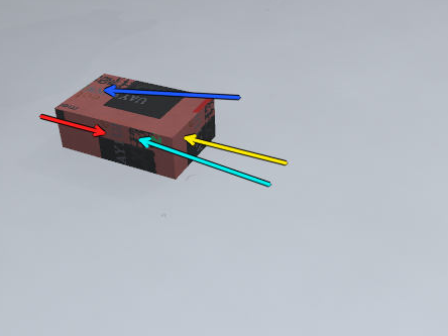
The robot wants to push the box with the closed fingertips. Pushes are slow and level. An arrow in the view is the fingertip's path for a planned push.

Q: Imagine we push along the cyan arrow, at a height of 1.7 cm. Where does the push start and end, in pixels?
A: From (269, 184) to (140, 139)

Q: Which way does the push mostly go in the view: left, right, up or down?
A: left

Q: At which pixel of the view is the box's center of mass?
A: (137, 122)

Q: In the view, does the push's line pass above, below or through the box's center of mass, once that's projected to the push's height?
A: Below it

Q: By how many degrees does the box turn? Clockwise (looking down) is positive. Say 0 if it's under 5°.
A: 13
